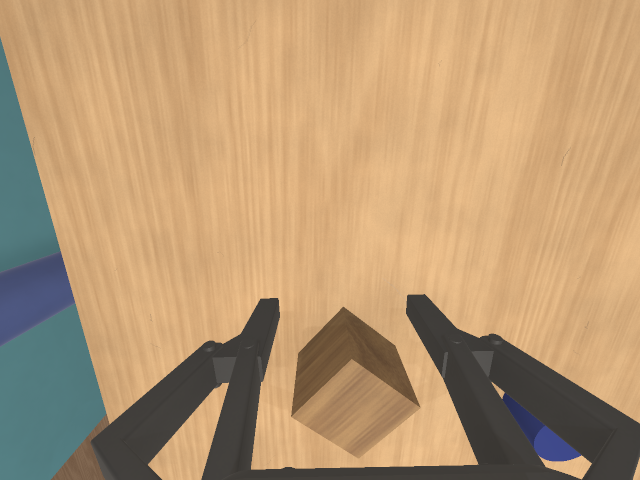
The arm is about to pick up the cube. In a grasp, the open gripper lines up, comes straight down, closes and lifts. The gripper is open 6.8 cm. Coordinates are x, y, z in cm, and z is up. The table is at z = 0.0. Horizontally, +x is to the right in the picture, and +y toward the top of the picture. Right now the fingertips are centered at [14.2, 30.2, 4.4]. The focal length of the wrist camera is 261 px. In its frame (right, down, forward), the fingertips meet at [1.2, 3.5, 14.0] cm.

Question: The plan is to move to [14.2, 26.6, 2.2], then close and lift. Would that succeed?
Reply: No.
